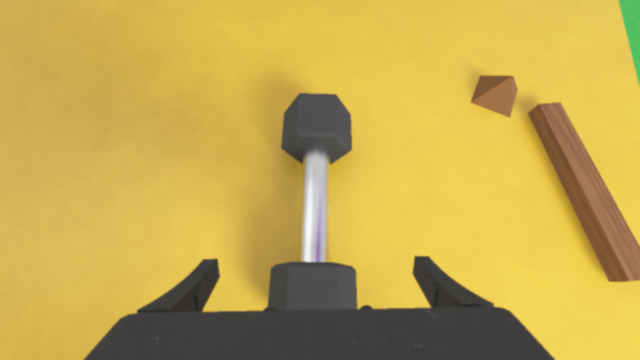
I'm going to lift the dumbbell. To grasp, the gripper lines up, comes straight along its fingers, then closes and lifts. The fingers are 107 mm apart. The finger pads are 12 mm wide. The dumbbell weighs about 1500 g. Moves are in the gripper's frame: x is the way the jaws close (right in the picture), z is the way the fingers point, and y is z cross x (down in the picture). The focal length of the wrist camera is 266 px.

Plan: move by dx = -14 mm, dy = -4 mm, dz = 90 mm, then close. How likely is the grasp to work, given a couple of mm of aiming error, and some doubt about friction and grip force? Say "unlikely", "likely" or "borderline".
borderline

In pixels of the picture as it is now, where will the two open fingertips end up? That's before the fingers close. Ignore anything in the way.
(237, 199) and (360, 198)

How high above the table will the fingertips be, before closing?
26 mm

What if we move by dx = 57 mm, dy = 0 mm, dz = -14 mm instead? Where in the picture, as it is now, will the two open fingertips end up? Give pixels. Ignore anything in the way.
(323, 283) and (533, 279)

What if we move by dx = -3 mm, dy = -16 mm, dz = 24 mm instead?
(225, 221) and (398, 220)

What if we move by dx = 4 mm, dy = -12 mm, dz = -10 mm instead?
(217, 258) and (430, 255)

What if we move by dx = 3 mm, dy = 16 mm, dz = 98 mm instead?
(260, 216) and (376, 215)

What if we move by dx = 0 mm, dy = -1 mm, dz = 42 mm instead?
(238, 229) and (391, 227)

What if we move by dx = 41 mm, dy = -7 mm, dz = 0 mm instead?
(294, 255) and (489, 253)

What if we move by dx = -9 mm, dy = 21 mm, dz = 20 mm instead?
(219, 276) and (385, 274)

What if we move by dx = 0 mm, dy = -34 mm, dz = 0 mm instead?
(211, 210) and (419, 208)
